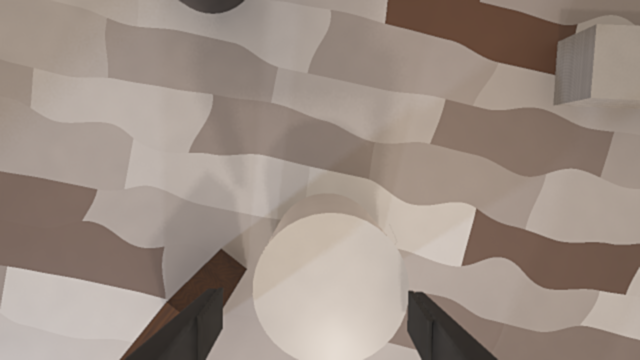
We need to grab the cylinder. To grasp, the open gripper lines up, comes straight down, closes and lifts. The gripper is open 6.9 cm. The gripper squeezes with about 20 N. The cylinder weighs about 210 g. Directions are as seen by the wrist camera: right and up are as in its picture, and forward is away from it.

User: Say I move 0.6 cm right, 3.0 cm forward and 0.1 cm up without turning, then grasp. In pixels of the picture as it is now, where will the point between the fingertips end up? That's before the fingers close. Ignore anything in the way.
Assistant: [328, 286]

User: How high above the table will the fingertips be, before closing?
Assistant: 5.7 cm

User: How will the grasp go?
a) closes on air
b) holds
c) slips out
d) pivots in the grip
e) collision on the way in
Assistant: b
